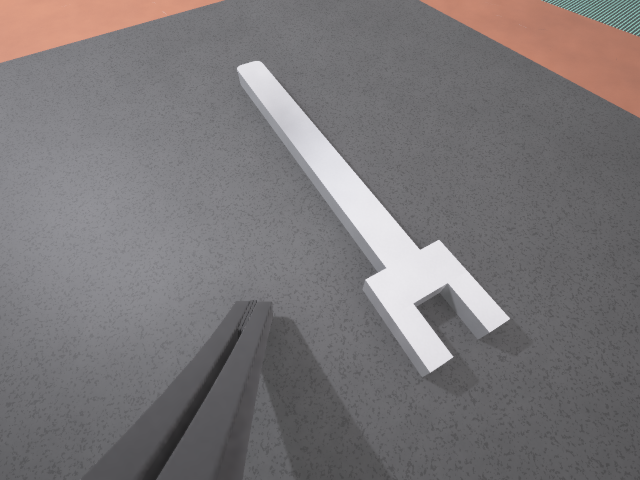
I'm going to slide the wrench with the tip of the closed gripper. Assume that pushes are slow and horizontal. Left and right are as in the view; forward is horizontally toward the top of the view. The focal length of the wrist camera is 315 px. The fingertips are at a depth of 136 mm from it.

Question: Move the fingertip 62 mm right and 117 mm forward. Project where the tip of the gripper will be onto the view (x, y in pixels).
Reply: (374, 127)

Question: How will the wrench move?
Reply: It slides, and turns counterclockwise by about 20° (seen from above).

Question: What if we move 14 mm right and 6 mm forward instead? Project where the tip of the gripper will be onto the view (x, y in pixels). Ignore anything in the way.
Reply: (288, 294)

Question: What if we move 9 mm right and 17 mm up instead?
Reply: (269, 292)

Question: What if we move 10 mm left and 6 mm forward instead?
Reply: (234, 295)
